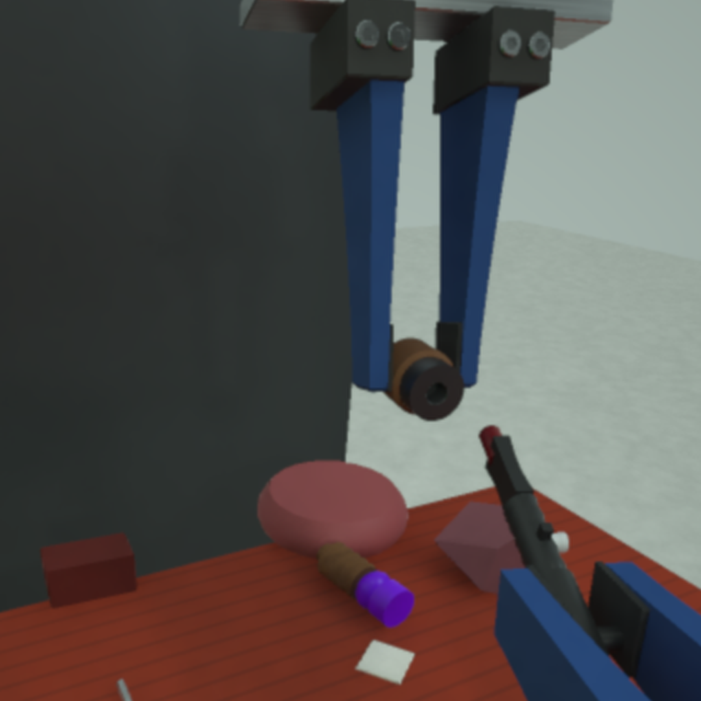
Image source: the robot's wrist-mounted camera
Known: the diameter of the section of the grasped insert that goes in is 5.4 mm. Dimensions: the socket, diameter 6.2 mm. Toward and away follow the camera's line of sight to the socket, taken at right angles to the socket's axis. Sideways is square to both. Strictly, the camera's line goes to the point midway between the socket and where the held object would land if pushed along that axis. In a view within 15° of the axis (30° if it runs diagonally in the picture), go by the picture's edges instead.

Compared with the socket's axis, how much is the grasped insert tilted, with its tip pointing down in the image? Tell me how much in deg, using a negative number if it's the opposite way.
-20
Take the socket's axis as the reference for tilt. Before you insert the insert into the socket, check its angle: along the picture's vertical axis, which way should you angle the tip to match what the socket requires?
Down
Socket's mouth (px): (437, 393)
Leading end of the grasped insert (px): (489, 433)
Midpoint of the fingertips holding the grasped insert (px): (558, 594)
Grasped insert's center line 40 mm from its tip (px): (541, 559)
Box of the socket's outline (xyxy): [427, 383, 447, 404]
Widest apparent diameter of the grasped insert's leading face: 23 px
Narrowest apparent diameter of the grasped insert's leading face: 15 px
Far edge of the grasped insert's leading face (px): (495, 437)
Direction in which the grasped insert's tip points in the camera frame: [-0.08, -0.74, 0.67]
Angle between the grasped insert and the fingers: 23°
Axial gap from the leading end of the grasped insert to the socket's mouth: 29.6 mm
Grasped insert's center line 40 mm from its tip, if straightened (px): (587, 507)
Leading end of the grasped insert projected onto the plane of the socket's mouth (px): (437, 393)
